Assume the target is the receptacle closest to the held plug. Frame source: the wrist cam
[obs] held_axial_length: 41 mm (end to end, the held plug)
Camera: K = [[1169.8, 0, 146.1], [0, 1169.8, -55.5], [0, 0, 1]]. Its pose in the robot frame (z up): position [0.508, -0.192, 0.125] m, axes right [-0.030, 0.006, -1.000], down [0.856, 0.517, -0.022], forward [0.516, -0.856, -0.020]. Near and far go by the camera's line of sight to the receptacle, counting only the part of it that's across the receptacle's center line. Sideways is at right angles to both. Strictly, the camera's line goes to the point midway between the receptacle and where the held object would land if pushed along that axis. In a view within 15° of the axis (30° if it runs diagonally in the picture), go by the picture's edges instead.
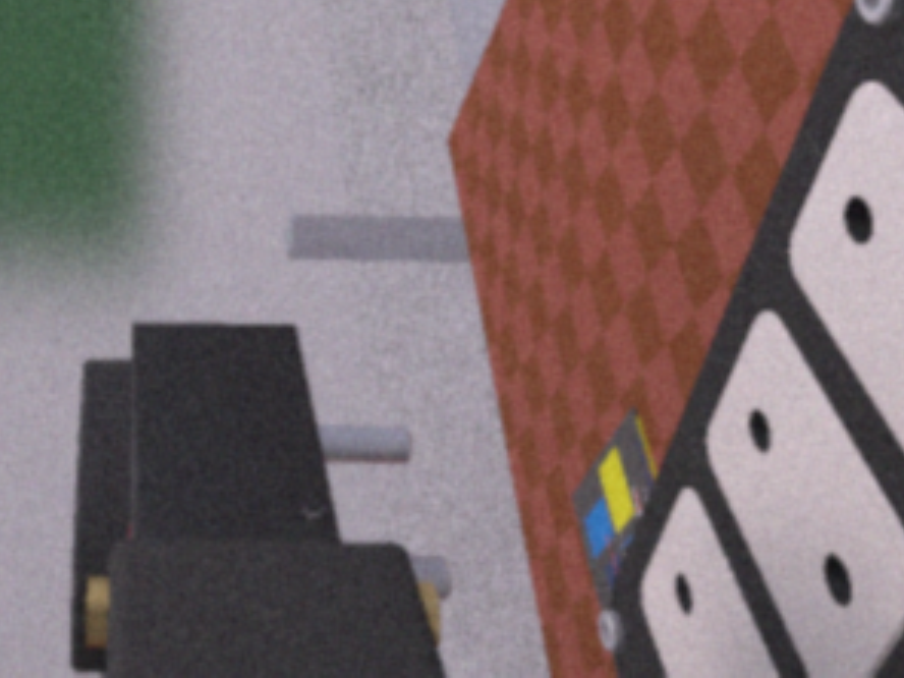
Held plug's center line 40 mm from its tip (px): (87, 502)
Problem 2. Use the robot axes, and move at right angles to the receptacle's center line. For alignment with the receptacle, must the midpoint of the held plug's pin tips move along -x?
Yes
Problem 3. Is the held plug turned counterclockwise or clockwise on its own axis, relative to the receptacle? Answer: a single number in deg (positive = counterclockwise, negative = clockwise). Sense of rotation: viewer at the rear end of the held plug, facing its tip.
9
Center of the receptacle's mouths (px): (796, 501)
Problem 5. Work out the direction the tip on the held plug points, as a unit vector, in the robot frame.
[0.00, 0.00, -1.00]
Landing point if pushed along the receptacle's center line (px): (792, 511)
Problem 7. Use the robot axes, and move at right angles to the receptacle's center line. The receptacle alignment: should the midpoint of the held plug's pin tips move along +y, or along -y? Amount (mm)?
-y, 0.2 mm
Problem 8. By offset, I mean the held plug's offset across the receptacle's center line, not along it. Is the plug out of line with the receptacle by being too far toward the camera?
No
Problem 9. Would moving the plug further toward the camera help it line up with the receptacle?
Yes
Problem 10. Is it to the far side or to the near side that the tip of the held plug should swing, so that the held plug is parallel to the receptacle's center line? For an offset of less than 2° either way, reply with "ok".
ok
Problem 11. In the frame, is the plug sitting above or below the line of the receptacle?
Below
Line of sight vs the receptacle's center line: 62°
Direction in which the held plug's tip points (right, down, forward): [1.00, 0.02, 0.02]
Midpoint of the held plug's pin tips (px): (427, 507)
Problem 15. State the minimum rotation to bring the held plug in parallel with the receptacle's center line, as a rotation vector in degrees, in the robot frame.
[0, 0, 0]
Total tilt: 0°
